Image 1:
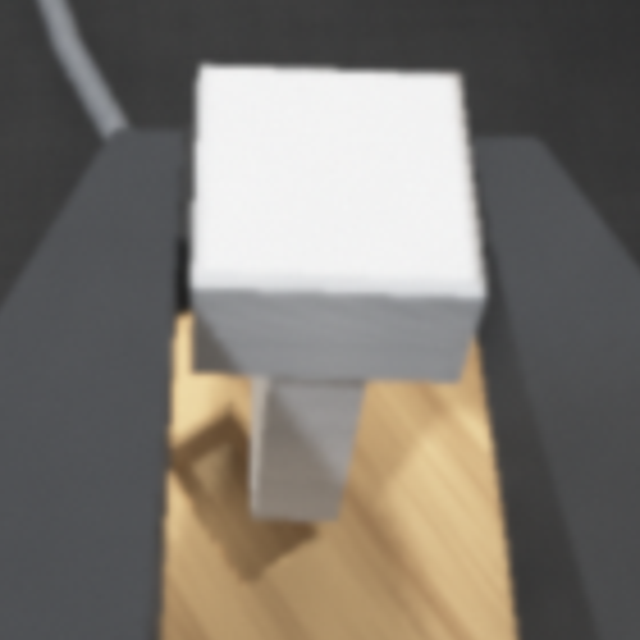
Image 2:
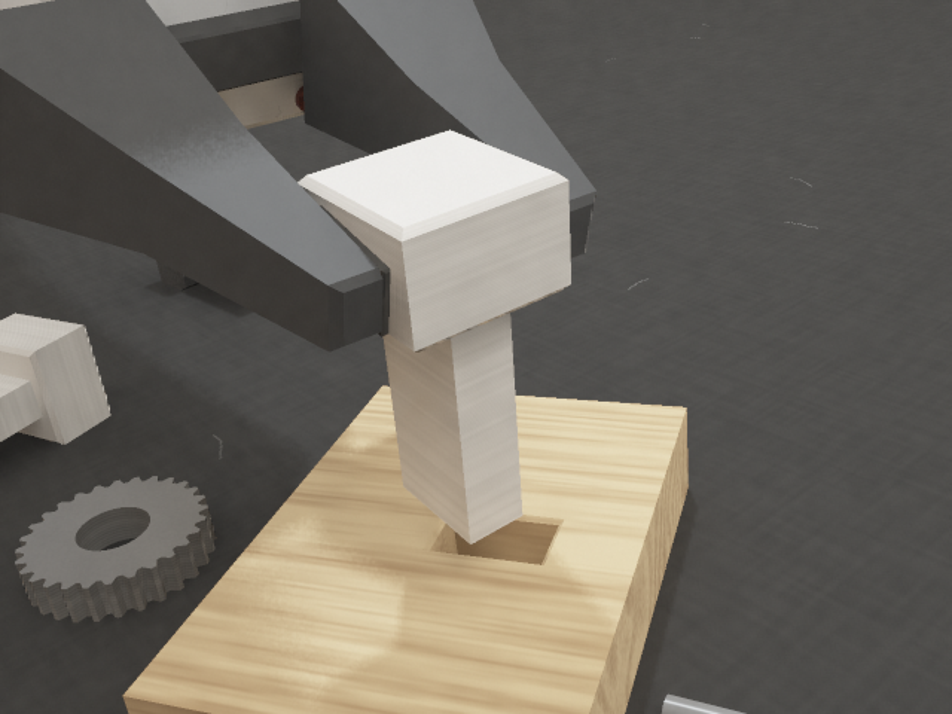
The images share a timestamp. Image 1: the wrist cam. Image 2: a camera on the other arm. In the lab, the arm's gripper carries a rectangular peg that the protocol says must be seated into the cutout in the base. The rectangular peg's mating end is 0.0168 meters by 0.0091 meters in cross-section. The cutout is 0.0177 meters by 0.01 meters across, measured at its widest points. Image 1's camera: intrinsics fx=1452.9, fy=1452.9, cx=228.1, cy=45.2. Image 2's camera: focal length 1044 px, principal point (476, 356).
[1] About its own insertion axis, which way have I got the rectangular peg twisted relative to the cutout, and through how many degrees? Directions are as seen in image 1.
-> Clockwise, through 34.7 degrees.

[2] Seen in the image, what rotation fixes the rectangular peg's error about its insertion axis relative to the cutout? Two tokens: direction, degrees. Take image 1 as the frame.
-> anticlockwise 34.7

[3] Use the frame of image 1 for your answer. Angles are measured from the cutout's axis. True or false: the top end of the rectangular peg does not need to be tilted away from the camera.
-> True

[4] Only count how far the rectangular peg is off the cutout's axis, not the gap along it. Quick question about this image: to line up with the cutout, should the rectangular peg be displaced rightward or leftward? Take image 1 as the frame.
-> It should be displaced leftward.

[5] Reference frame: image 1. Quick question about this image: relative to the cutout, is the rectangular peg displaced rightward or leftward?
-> It's displaced rightward.

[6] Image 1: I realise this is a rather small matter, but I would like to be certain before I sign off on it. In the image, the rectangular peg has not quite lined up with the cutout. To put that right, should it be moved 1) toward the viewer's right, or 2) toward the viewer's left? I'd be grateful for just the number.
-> 2

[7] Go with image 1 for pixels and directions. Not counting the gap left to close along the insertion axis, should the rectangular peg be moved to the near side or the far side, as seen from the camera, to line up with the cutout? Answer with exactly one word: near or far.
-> near

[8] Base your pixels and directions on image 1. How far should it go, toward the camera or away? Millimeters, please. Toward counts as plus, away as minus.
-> +2.0 mm

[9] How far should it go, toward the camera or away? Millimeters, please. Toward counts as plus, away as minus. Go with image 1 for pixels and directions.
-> +2.0 mm
